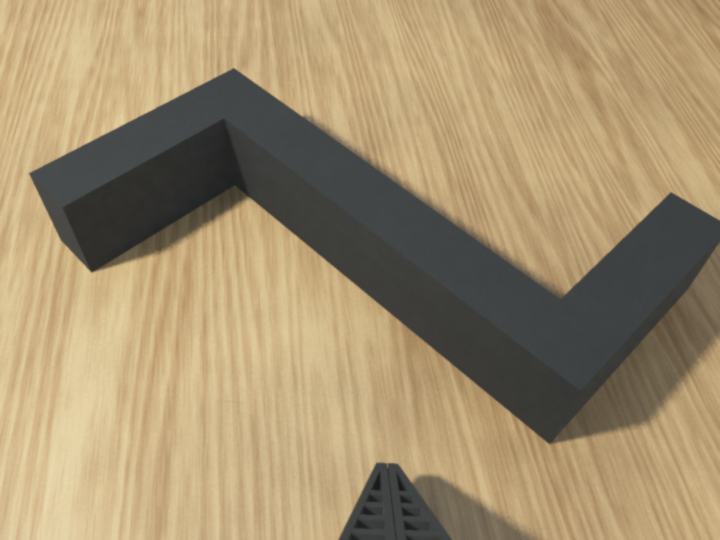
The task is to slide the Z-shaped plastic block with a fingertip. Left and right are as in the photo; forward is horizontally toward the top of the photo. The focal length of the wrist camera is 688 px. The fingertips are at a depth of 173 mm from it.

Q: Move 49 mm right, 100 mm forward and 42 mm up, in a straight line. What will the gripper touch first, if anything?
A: The Z-shaped plastic block

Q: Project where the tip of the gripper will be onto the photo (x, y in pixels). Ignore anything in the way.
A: (553, 112)

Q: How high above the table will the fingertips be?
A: 49 mm
